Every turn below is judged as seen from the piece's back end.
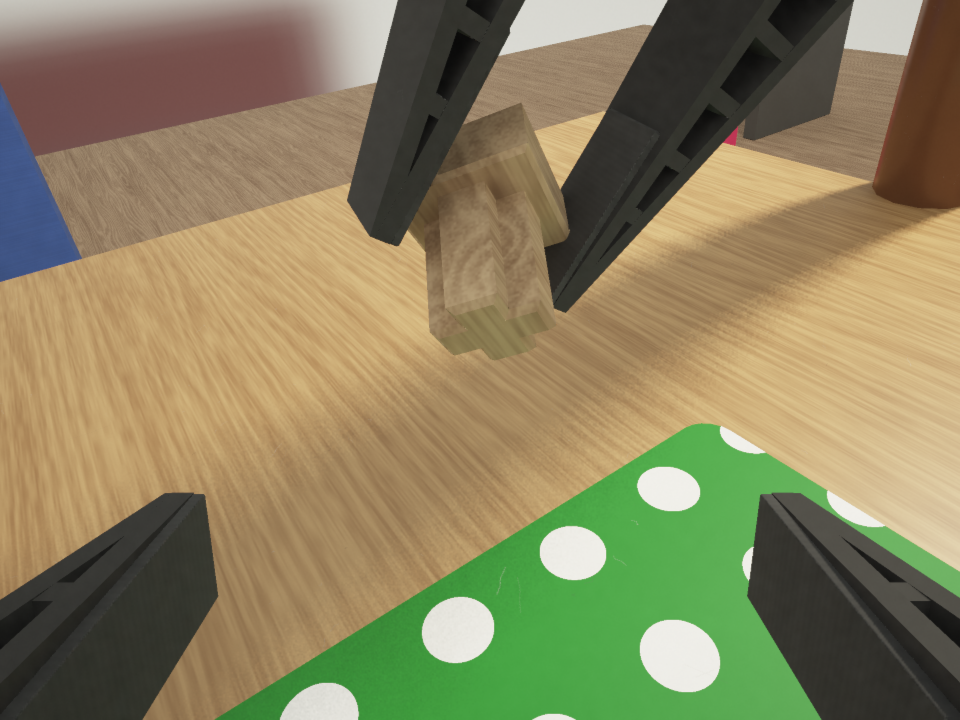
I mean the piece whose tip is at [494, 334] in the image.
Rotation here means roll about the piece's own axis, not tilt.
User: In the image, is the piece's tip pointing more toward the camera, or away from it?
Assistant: Toward
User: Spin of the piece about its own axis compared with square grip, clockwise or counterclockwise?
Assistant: Counterclockwise
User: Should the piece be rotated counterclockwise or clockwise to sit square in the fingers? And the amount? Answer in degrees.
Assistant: 29 degrees clockwise
